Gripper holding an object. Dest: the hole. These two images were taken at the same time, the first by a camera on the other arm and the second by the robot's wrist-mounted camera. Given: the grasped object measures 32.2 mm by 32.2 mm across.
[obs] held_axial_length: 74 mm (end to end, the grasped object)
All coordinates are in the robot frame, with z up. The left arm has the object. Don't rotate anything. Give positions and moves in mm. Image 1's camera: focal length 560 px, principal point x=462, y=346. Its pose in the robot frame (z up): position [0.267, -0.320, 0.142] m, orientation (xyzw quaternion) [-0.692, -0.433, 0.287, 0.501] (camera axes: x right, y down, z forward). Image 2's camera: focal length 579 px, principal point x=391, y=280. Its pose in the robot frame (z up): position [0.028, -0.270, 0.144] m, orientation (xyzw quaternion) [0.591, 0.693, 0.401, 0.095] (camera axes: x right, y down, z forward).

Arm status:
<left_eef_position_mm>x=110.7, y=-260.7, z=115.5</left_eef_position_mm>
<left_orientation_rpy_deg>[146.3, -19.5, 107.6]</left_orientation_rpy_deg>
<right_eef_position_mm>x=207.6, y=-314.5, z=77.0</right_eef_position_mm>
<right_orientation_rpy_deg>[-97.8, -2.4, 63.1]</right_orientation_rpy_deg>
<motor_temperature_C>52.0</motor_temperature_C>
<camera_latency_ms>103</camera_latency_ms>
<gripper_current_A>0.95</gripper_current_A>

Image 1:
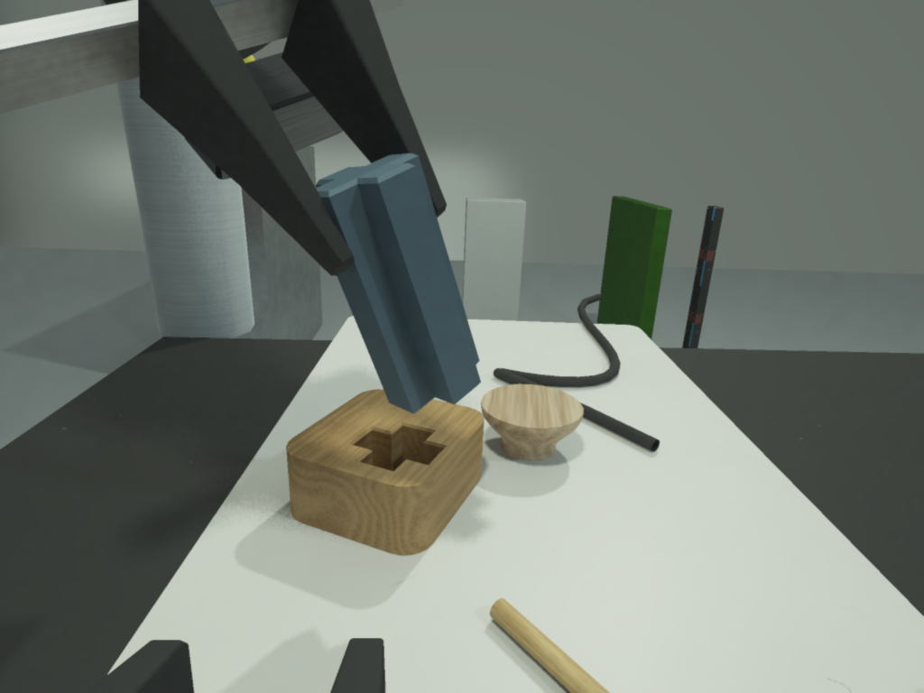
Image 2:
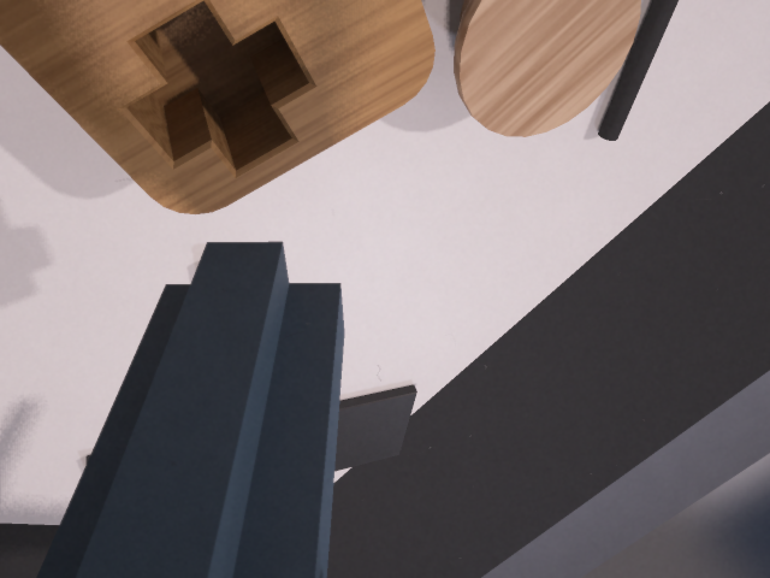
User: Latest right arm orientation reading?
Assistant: [-97.8, -2.4, 63.1]
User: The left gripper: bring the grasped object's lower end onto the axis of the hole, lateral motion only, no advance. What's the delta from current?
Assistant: x=-24.9, y=-4.4, z=0.0
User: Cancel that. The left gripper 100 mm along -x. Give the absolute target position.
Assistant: x=10.7, y=-260.7, z=115.5
